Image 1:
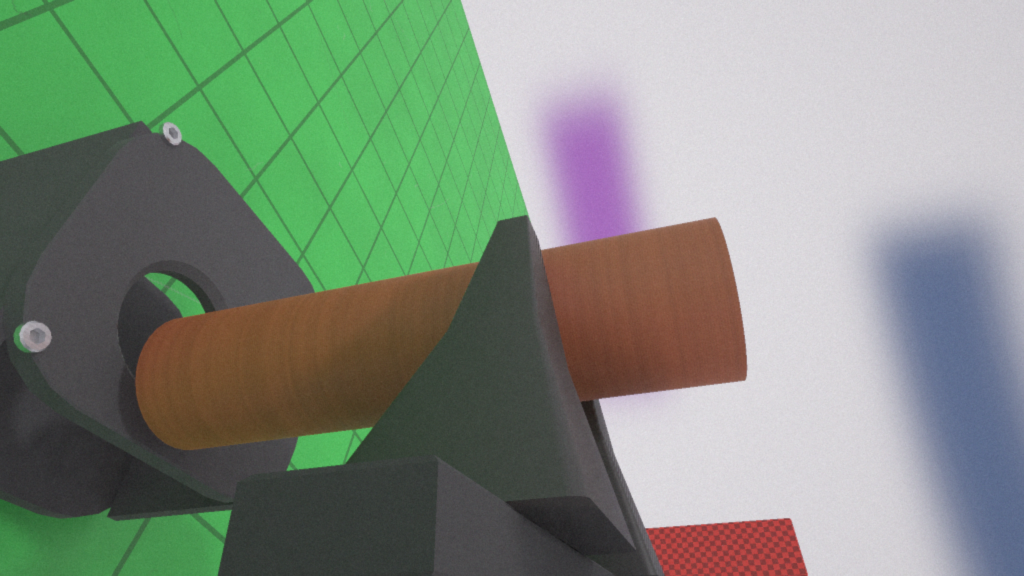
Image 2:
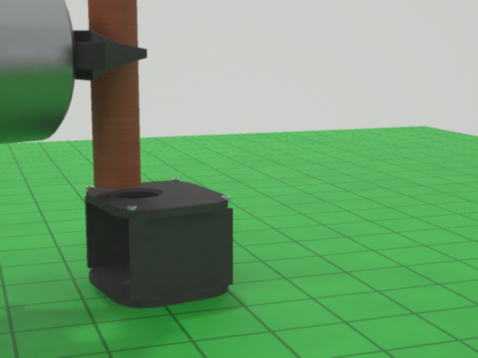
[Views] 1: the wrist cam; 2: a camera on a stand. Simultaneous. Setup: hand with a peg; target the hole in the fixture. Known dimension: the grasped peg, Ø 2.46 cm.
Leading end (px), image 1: (192, 382)
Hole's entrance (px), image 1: (182, 332)
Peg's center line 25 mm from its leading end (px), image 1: (309, 363)
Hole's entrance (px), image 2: (136, 192)
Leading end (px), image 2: (117, 184)
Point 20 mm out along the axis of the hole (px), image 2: (135, 155)
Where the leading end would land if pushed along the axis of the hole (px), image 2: (117, 195)
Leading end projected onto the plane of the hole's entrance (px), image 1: (167, 386)
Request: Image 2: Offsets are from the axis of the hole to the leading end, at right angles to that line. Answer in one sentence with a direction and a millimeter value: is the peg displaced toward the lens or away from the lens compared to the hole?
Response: It is displaced 6.0 mm toward the lens.
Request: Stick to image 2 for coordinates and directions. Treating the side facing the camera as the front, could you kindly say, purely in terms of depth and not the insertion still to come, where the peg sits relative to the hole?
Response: In front of it
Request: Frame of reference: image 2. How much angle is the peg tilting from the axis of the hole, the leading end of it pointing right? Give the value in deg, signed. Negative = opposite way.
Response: 0
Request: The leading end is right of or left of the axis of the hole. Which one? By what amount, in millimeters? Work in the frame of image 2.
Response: 9.7 mm left
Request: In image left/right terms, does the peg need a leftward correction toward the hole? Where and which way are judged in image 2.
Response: No
